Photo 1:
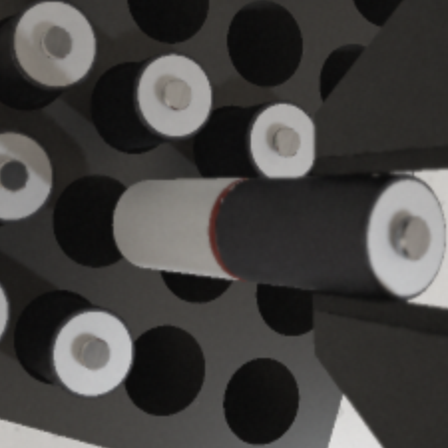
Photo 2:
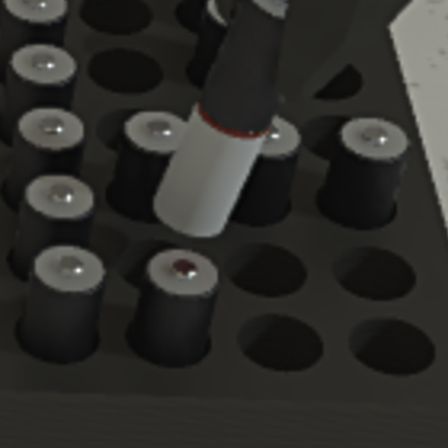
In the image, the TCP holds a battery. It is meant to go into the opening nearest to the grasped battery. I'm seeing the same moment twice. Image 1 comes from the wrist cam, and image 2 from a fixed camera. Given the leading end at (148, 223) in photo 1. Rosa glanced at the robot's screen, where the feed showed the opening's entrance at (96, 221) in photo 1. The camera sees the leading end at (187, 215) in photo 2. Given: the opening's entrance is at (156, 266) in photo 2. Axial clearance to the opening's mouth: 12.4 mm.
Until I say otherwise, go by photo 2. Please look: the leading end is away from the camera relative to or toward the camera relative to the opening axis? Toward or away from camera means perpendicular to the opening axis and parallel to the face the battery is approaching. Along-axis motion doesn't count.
away
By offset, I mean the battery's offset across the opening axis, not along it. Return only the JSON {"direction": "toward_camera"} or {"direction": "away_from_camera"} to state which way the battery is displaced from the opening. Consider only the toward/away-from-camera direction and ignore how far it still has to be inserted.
{"direction": "away_from_camera"}
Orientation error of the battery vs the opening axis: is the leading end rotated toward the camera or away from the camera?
toward
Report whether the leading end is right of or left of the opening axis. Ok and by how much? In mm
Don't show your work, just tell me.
right, 3.8 mm
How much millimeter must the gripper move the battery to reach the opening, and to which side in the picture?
3.8 mm to the left
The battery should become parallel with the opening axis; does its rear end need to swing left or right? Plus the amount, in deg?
left, 9.9°
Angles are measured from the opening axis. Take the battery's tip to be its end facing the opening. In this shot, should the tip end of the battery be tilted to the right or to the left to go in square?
It should be tilted to the right.
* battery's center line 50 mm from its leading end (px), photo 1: (407, 237)
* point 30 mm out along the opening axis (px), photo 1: (171, 223)
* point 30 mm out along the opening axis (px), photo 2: (182, 146)
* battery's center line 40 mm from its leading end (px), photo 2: (264, 45)
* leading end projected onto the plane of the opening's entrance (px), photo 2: (177, 263)
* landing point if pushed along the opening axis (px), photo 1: (119, 222)
